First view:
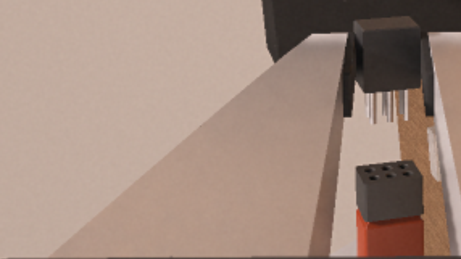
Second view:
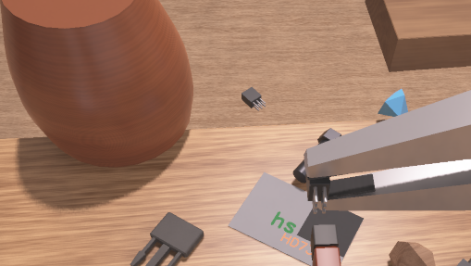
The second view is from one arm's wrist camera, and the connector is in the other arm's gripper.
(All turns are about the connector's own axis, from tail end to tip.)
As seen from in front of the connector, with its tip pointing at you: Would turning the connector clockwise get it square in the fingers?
No
